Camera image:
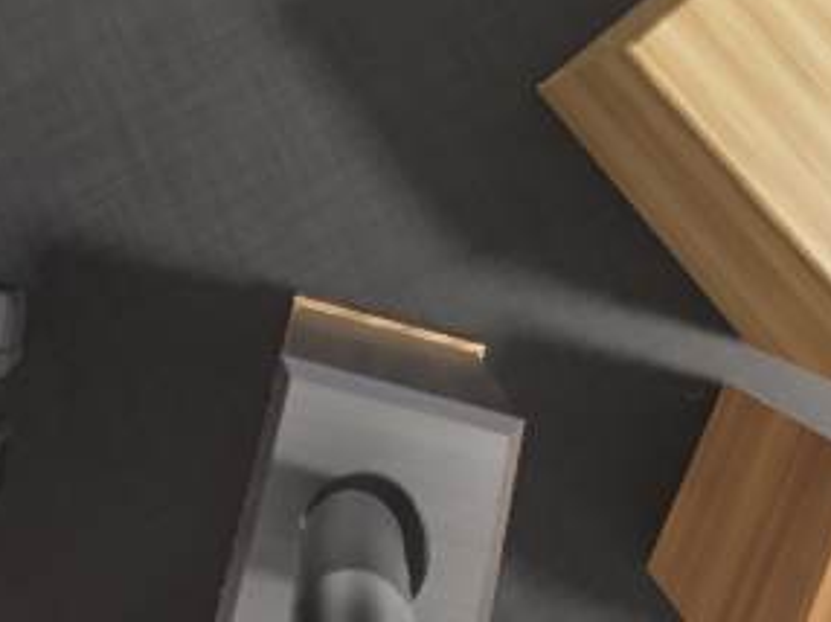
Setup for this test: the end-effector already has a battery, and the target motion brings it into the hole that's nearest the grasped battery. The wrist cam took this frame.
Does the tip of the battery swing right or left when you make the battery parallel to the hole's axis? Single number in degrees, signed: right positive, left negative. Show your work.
Tip at [351, 547]
10 mm back along its center line: [351, 591]
If it were straight, that would be at [351, 592]
The difference has a component of 0.0 px right
At about 11.06 px/mm, that's 0.0 / 11.06 = 0.0 mm
Its back end leans asin(0.0 / 10) = 0° that way
So: 0
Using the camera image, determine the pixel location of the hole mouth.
[362, 546]
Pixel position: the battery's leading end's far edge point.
[352, 605]
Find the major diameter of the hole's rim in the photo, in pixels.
147 px
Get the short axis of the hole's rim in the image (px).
127 px
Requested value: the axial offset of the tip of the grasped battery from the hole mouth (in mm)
2.2 mm
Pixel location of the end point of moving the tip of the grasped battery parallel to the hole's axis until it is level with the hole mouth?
[351, 539]
